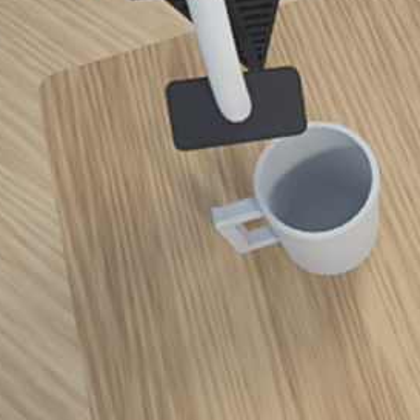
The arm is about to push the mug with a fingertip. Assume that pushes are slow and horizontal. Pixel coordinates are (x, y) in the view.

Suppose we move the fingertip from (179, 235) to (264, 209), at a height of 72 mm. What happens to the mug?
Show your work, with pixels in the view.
In the view, it goes mostly right.
The center of mass is at (314, 210). Projected to the push's height, it's at (310, 197).
The push's line passes through the center of mass.
Pushing right, through the center of mass, slides it with almost no turn.
Answer: It slides along with almost no turn.
